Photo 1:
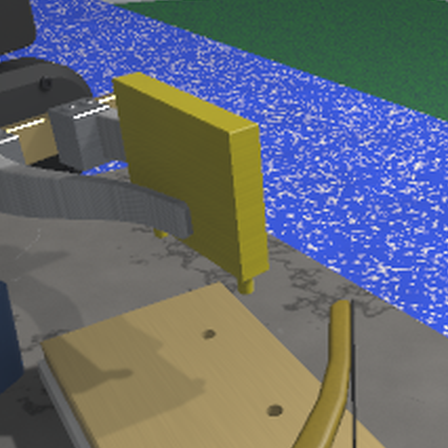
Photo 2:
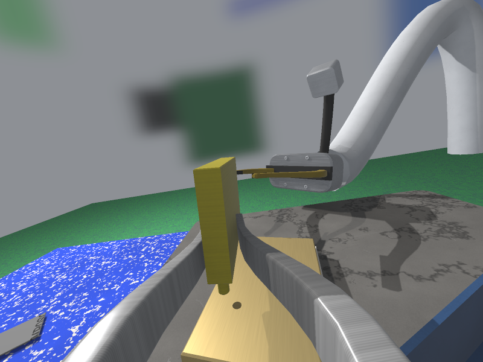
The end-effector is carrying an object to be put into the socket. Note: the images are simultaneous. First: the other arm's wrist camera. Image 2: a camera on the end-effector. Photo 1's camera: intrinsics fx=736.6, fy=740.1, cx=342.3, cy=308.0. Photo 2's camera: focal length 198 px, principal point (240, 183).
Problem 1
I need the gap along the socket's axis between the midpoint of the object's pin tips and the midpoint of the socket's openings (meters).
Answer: 0.0291
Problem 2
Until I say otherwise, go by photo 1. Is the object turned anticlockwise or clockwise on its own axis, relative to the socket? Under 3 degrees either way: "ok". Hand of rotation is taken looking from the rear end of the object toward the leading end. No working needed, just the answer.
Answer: anticlockwise
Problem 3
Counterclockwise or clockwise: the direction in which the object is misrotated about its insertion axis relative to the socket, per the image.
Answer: counterclockwise
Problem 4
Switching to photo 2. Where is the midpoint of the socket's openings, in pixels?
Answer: (245, 277)
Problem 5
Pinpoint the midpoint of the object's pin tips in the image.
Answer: (230, 260)
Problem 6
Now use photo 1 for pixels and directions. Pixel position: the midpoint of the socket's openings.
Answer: (239, 369)
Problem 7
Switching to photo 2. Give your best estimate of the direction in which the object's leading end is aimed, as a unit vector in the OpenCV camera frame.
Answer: [0.08, 0.98, 0.19]
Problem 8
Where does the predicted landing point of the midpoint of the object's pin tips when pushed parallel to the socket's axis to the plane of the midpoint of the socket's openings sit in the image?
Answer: (235, 304)
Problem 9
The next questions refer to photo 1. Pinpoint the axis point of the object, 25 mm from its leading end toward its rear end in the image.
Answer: (192, 193)
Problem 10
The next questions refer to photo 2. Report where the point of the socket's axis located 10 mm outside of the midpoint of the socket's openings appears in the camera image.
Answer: (244, 264)
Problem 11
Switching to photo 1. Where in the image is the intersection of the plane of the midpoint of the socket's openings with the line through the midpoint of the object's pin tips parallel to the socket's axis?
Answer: (211, 333)
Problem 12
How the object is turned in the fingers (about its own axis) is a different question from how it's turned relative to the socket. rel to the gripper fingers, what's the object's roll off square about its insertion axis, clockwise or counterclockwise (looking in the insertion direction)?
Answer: clockwise
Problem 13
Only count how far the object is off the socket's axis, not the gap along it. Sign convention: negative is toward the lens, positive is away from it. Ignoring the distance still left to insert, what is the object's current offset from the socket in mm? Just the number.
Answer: 22.3
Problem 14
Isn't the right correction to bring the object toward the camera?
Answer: Yes
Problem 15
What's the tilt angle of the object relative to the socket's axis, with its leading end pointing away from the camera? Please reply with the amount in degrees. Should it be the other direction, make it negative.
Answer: 1
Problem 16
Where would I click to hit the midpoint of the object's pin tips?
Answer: (201, 262)
